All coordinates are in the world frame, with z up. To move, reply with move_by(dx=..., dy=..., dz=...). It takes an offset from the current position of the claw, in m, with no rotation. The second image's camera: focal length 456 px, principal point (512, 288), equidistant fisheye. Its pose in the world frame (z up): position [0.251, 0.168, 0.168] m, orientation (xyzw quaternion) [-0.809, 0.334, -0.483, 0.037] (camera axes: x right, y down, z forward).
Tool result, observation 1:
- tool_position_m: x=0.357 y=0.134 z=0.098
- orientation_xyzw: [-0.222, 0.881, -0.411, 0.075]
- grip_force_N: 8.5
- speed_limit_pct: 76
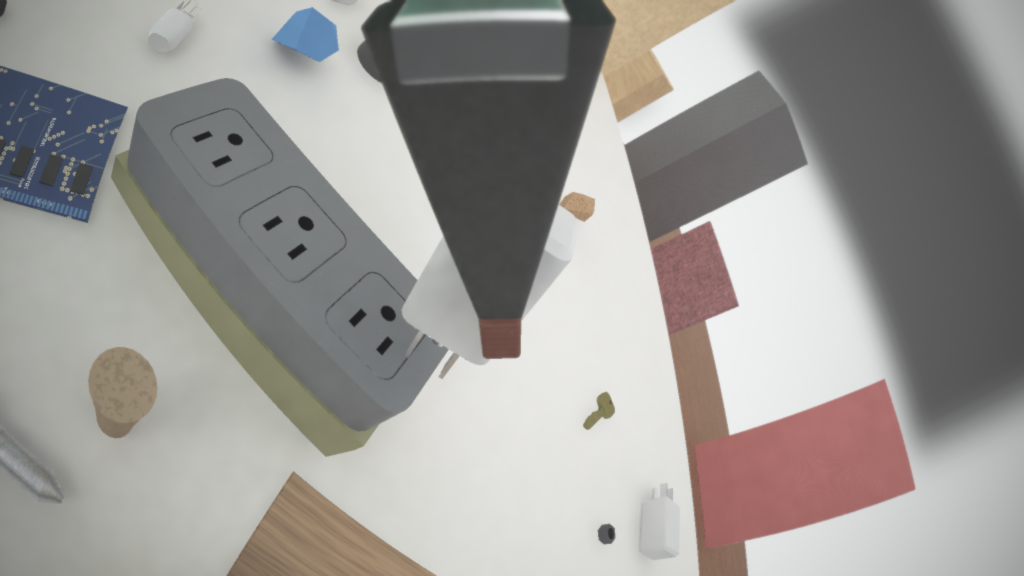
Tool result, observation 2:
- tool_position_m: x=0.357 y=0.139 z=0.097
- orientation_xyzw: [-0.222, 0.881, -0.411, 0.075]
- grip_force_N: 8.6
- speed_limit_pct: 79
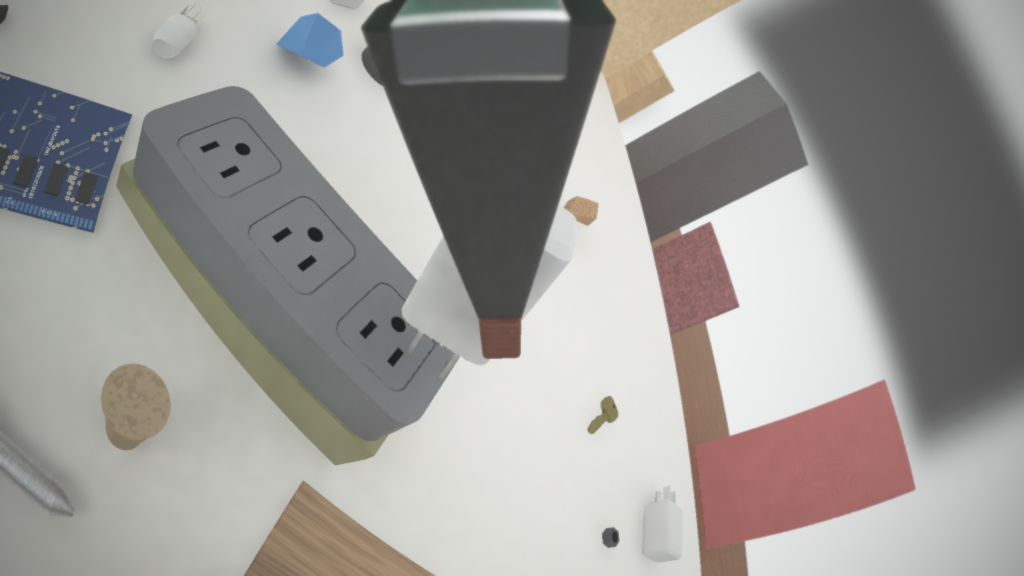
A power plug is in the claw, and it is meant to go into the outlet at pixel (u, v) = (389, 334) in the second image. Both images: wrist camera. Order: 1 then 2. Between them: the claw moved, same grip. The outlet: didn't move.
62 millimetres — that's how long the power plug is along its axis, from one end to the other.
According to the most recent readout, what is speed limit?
79%

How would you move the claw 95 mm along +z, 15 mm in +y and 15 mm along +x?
move_by(dx=0.015, dy=0.015, dz=0.095)

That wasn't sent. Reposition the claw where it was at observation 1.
move_by(dx=0.000, dy=-0.005, dz=0.001)
